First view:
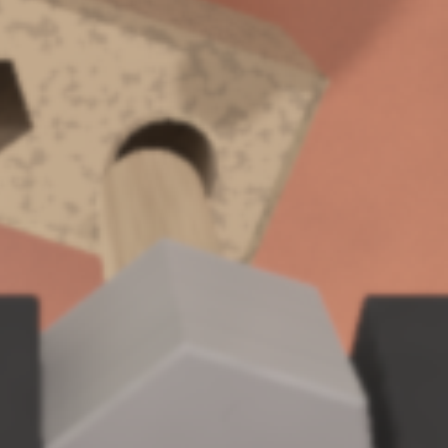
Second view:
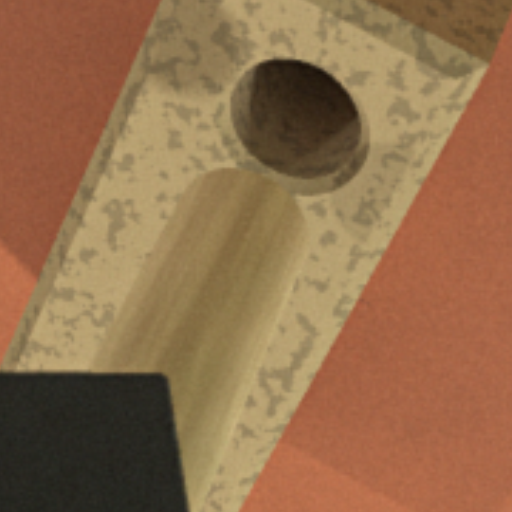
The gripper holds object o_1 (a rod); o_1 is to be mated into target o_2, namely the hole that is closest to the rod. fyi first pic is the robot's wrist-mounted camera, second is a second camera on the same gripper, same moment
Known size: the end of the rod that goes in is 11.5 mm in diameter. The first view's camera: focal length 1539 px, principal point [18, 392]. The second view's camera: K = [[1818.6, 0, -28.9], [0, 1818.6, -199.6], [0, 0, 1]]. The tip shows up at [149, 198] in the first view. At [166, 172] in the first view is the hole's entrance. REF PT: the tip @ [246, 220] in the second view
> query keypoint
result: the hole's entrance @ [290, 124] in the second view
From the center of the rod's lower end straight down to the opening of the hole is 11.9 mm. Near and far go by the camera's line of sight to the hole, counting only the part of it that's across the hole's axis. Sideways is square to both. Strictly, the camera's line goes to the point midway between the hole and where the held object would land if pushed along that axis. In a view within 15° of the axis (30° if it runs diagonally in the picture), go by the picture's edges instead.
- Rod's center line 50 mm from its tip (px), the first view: [190, 400]
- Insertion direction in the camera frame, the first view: [-0.01, -0.40, 0.92]
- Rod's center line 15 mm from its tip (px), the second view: [196, 323]
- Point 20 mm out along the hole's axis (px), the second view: [222, 241]
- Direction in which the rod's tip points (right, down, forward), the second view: [0.39, -0.35, 0.85]
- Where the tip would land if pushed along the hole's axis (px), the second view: [284, 152]
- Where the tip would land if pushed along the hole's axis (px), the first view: [140, 169]
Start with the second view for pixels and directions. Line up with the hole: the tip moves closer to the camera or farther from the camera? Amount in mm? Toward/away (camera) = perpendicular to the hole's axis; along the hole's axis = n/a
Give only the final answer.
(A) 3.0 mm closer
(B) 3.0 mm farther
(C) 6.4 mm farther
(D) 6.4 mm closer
A
